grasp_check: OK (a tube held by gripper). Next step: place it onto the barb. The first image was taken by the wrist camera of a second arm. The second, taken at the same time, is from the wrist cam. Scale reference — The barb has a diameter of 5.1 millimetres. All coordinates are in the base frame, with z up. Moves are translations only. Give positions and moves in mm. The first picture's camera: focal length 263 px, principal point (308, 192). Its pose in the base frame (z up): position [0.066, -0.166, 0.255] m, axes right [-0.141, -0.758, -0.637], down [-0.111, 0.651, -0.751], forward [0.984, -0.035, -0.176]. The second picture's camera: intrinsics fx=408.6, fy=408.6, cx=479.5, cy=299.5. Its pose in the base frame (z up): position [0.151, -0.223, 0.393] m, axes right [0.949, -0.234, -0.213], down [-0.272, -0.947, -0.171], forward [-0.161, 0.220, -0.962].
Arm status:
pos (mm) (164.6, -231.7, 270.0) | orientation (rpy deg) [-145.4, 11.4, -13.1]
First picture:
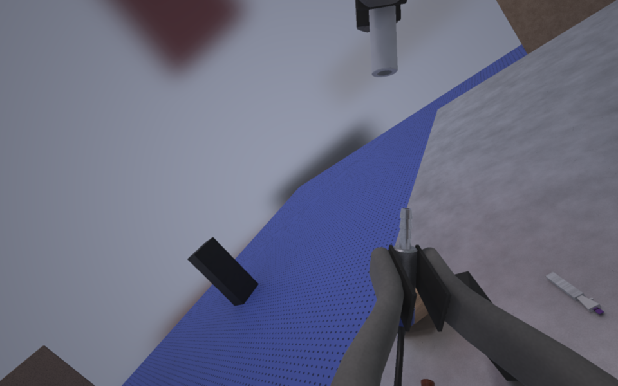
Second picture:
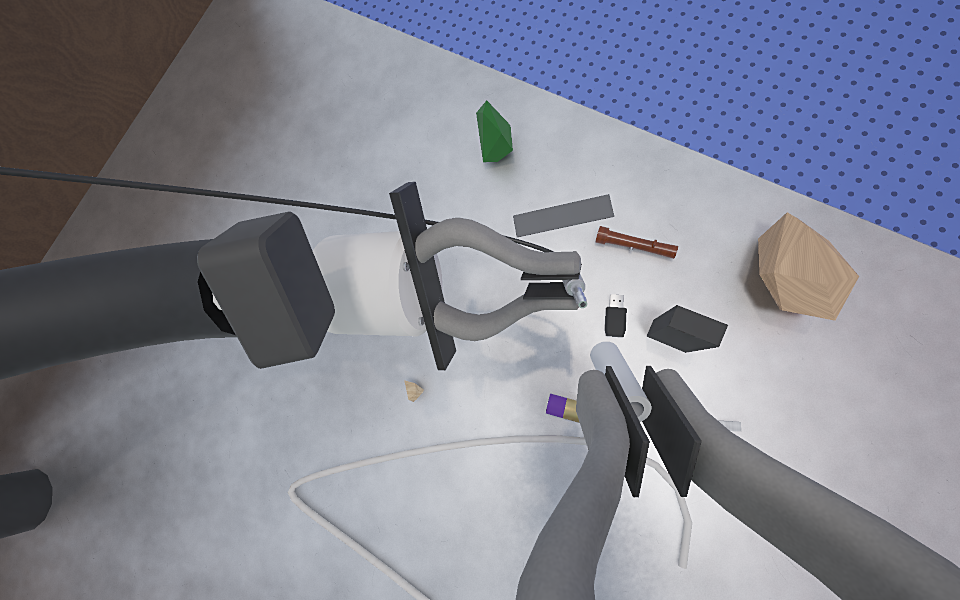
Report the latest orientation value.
[-145.4, 11.4, -13.1]
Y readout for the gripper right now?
-231.7 mm
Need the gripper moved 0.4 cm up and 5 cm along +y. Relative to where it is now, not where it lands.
(0.0, 50.0, 4.0)
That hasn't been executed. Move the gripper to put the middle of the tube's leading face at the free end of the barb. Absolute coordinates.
(166.1, -207.3, 222.5)
